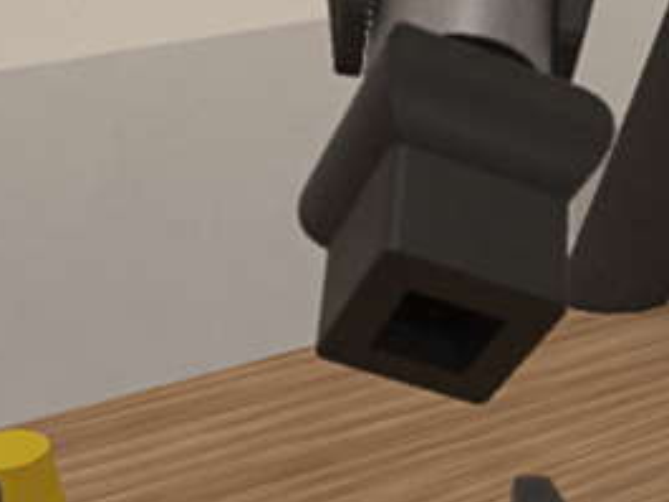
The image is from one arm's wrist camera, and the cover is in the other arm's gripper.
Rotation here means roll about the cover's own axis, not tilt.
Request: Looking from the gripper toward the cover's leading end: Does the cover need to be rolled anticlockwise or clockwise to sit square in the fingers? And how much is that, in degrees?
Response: Clockwise, 16°
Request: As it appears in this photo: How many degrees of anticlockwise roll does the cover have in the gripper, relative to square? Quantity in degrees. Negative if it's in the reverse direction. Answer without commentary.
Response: -16
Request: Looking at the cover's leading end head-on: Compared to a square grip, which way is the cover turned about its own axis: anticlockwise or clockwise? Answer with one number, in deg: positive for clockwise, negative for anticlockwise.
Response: 16
